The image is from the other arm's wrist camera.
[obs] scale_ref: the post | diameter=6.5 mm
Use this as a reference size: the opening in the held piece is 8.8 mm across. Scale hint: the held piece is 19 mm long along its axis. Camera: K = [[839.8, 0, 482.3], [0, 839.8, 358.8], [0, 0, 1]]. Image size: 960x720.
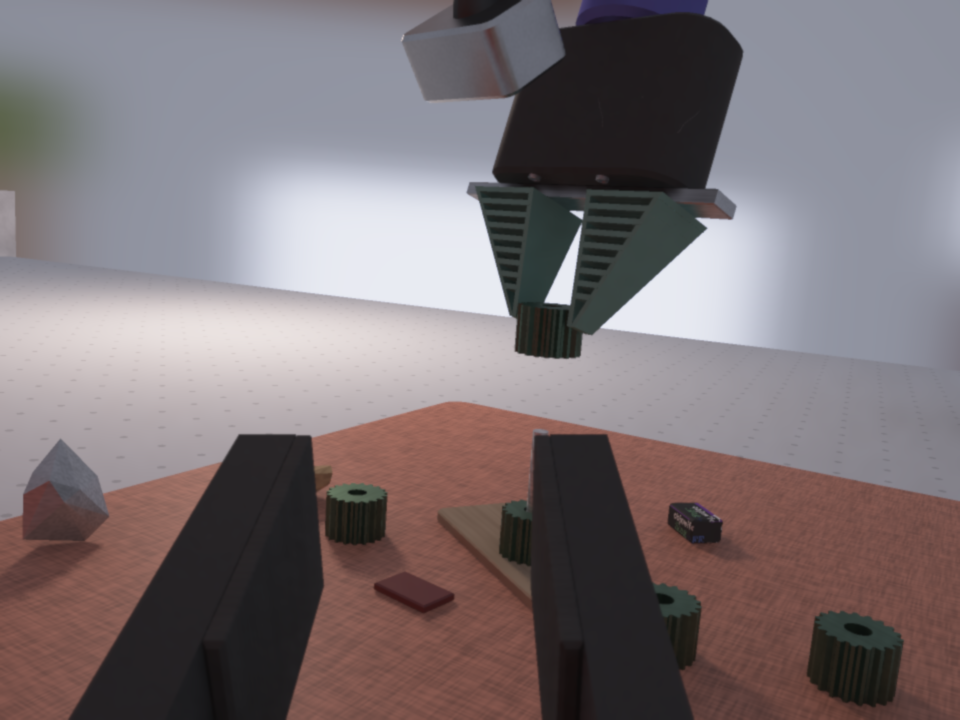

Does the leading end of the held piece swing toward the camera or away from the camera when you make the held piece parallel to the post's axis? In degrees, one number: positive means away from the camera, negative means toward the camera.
0
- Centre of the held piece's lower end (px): (547, 353)
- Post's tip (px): (540, 431)
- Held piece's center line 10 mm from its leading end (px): (549, 328)
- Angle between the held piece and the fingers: 18 deg
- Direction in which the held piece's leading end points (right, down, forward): [-0.07, 0.98, 0.16]
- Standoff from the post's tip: 32.5 mm
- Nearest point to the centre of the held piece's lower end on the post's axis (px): (547, 352)
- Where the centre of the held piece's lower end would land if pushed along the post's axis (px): (540, 431)
